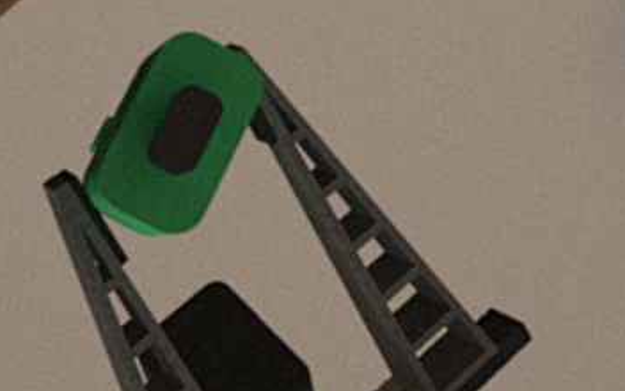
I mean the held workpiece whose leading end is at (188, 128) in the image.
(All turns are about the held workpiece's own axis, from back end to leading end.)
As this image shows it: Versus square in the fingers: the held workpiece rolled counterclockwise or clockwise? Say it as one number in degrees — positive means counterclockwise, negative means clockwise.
26

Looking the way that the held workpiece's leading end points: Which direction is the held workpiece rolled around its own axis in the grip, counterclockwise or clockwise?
Clockwise
